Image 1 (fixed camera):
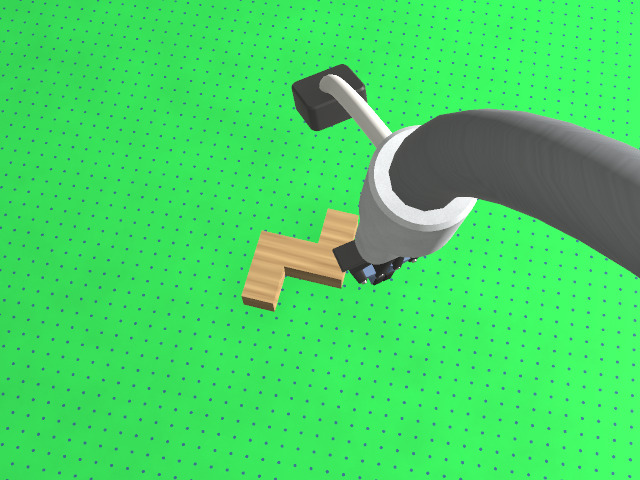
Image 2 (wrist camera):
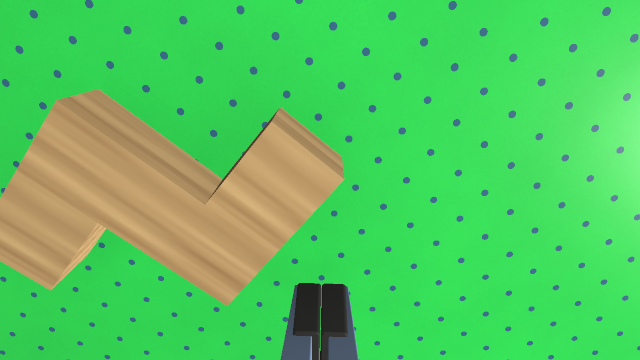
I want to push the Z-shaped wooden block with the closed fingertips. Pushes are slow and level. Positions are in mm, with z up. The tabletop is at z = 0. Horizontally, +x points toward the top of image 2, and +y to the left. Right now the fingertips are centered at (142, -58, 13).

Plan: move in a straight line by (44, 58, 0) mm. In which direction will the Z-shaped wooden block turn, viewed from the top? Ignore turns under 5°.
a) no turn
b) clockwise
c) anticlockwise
a

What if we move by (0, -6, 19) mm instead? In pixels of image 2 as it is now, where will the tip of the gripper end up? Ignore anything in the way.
(339, 340)

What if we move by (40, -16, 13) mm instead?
(373, 222)
